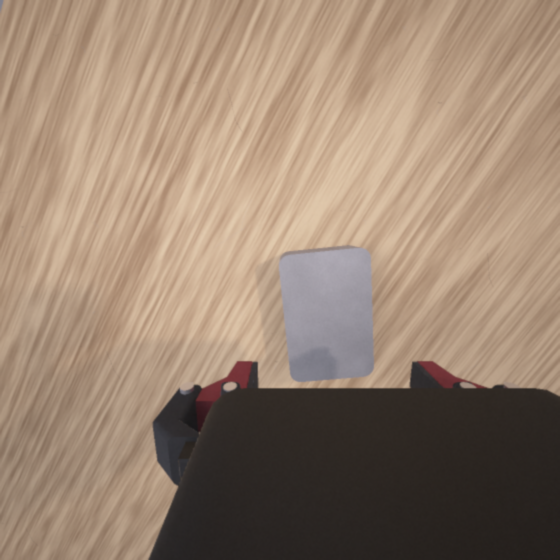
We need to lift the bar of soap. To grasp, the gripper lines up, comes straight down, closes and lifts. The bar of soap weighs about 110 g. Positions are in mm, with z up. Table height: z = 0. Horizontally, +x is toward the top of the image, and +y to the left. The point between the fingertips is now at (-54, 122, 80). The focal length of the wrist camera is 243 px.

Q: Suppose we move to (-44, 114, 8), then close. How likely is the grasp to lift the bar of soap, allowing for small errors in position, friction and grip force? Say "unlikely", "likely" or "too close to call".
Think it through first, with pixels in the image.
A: Open fingertips: (278, 303) and (370, 303)
Their height above the table: 8 mm
Way in: clear.
The fingers overlap it by 19 mm from their tips.
Width at the pads: 58 mm
Once gripped, the pads press on it about 5° from head-on.
Weight: about 110 g
Center of mass: (325, 312), 5 mm horizontally from the middle of where it's gripped
The pads can hold that.
Answer: likely
